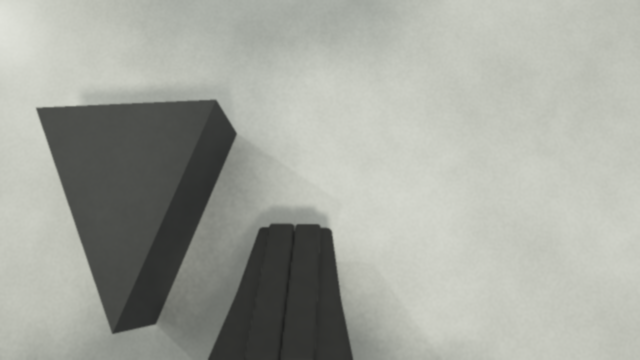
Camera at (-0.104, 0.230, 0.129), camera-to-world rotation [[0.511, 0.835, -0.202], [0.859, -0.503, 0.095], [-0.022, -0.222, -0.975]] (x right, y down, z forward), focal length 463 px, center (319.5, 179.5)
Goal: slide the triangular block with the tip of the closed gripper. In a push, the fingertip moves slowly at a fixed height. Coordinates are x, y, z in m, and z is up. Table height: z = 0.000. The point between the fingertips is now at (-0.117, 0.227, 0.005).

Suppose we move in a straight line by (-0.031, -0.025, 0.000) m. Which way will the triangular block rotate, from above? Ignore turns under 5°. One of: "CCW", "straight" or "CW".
straight
